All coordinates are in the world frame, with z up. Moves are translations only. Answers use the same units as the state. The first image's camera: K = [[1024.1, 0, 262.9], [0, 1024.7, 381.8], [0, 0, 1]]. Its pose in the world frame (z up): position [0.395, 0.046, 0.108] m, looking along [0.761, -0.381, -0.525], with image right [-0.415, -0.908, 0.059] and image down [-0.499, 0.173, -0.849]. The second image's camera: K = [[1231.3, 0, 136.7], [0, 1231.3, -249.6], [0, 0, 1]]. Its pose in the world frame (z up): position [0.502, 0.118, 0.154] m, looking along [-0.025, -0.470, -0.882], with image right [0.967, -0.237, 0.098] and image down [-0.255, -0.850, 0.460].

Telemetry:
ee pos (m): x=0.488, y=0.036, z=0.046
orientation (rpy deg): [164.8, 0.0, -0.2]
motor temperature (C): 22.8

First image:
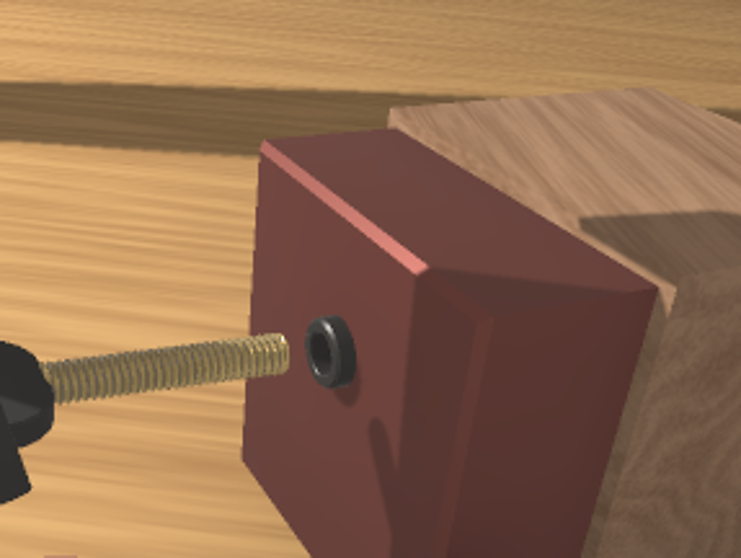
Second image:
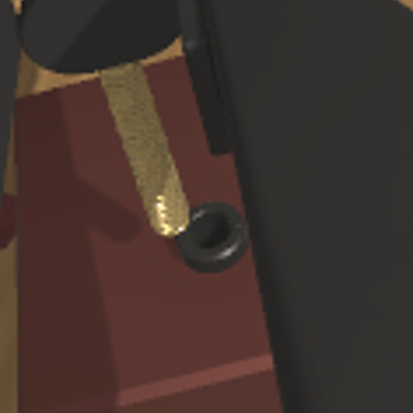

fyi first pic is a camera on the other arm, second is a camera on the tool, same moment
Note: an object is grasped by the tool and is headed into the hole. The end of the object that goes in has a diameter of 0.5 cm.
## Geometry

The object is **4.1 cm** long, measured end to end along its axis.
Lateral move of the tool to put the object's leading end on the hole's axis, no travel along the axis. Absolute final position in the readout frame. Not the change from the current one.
x=0.492, y=0.036, z=0.042

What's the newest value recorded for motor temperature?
22.8 C
